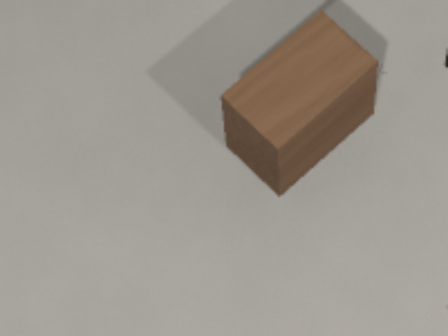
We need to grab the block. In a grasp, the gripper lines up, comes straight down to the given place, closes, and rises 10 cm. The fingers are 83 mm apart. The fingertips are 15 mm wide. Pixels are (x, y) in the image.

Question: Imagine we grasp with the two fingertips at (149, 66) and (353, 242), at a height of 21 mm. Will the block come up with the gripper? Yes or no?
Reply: Yes
